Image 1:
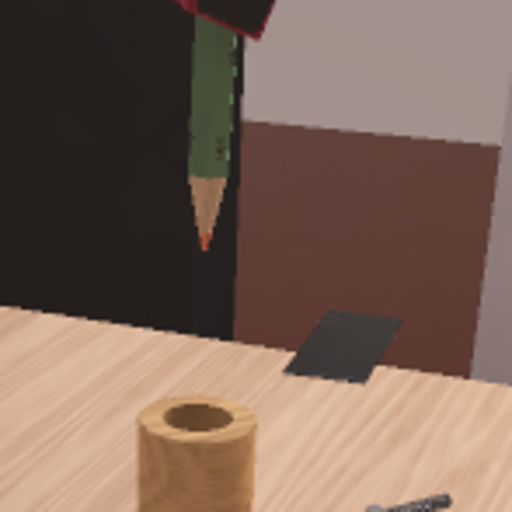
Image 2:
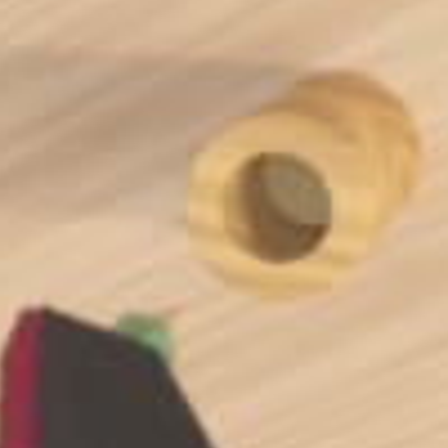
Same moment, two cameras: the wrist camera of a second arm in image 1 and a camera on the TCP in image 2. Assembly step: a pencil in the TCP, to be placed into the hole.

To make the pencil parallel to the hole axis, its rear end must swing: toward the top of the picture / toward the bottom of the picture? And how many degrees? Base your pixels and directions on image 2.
0.6° up

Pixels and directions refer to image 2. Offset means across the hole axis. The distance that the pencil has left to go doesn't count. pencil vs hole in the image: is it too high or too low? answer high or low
low

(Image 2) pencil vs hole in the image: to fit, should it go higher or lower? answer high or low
high

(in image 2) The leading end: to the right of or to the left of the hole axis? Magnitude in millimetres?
2.8 mm left
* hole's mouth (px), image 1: [197, 417]
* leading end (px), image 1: [204, 250]
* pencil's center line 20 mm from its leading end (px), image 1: [209, 147]
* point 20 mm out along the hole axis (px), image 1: [199, 329]
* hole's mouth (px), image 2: [276, 208]
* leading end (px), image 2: [175, 311]
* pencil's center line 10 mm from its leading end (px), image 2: [152, 335]
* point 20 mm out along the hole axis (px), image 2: [238, 241]
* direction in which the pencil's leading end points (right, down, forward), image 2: [0.32, -0.31, 0.89]
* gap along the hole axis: 38.2 mm
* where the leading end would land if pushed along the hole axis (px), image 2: [254, 239]
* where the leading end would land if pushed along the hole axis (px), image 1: [199, 427]

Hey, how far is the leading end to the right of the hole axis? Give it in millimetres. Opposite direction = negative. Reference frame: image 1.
+0.5
